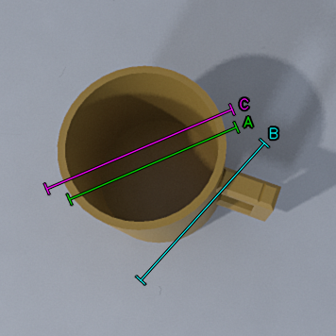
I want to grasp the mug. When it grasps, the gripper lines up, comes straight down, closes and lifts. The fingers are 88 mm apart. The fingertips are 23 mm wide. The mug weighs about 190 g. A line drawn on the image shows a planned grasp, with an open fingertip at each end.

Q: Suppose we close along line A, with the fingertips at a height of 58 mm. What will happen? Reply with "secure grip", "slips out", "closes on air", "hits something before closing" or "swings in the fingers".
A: secure grip
